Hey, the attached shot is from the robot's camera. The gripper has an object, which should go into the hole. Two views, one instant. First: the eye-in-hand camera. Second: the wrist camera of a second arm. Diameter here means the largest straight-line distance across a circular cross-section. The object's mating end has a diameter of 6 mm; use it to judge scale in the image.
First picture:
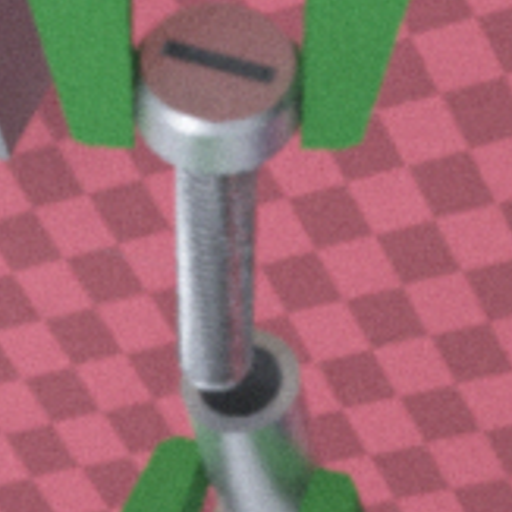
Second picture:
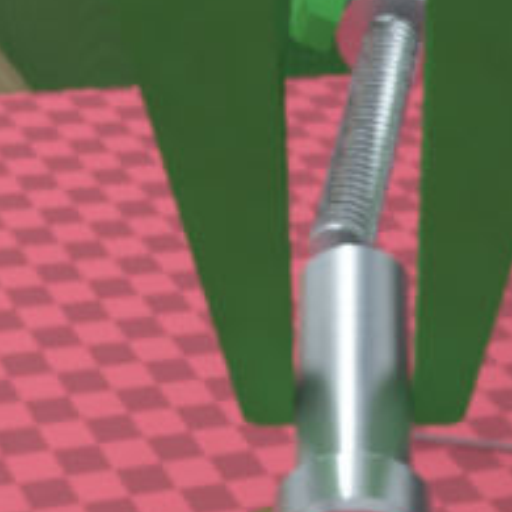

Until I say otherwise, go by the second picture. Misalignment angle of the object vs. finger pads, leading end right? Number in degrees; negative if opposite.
0
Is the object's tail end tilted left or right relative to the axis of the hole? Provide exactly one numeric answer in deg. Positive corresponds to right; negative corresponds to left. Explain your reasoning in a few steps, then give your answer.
Leading end at [339, 252]
30 mm back along its center line: [389, 53]
If it were straight, that would be at [341, 37]
The difference has a component of 48.3 px right
At about 10.19 px/mm, that's 48.3 / 10.19 = 4.7 mm
Its tail end leans asin(4.7 / 30) = 9° that way, so its leading end points left
Answer: 9
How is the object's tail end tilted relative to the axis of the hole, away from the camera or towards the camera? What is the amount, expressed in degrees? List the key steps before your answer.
Leading end at [339, 252]
30 mm back along its center line: [389, 53]
If it were straight, that would be at [341, 37]
The difference has a component of 12.3 px away from the camera
At about 8.24 px/mm, that's 12.3 / 8.24 = 1.5 mm
Its tail end leans asin(1.5 / 30) = 3° that way, so its leading end points towards the camera
Answer: away, 3°
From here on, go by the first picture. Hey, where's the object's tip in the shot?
[215, 360]
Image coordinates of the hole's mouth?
[240, 380]
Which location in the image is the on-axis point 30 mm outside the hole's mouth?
[174, 156]
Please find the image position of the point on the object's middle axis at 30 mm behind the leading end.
[217, 127]
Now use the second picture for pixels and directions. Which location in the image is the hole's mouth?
[354, 286]
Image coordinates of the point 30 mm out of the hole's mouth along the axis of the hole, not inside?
[354, 66]
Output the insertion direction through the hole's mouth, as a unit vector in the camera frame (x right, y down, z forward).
[0.01, 0.76, -0.65]
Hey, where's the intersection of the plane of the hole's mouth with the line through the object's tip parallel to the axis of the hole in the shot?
[339, 281]
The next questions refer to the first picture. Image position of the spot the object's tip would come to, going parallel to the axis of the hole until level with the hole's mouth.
[222, 383]
